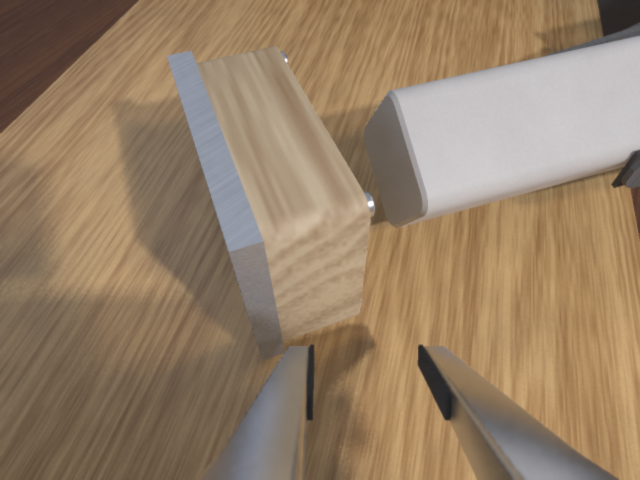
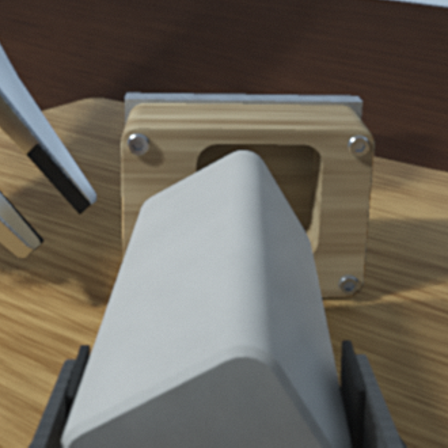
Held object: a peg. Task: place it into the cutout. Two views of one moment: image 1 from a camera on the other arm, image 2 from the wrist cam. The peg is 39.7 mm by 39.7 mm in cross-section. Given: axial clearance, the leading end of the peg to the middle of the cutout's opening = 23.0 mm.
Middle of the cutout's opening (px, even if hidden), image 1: x=313, y=165
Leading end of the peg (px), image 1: x=389, y=166
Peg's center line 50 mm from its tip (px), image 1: x=522, y=133
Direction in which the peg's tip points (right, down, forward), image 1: [-0.95, 0.26, -0.16]
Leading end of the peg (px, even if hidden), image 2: x=226, y=229
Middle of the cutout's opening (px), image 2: x=258, y=203
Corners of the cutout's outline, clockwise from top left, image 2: x=196, y=143, x=324, y=144, x=317, y=260, x=195, y=260
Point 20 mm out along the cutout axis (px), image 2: x=263, y=230
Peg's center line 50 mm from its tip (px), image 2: x=221, y=321
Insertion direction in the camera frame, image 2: [-0.07, -0.27, 0.96]
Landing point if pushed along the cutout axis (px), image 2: x=223, y=199
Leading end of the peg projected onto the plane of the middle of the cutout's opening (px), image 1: x=325, y=184

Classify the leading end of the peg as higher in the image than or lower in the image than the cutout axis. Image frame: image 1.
Lower

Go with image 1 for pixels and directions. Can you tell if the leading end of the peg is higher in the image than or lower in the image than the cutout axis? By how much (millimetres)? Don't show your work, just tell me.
Lower, 7.3 mm

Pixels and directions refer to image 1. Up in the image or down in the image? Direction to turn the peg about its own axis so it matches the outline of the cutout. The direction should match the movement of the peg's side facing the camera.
Up

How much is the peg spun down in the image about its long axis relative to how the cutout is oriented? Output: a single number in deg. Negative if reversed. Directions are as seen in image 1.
31.3

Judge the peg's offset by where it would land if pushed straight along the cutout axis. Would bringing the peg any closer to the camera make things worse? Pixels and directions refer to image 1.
Yes

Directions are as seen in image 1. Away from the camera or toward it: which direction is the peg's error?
Toward the camera.

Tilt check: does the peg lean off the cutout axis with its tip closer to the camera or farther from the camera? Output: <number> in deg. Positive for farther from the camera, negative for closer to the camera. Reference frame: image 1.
2.8

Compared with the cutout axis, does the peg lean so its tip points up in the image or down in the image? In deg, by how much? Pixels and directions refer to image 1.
Up, 2.0 degrees

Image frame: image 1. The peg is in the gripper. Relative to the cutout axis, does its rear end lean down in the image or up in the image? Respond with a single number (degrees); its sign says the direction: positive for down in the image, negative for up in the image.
2.0

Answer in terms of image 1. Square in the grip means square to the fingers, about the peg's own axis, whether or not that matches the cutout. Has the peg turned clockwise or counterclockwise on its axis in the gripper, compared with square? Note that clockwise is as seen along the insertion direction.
Counterclockwise

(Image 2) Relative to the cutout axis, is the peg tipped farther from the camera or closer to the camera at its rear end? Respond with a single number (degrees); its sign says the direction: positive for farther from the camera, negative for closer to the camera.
-1.2
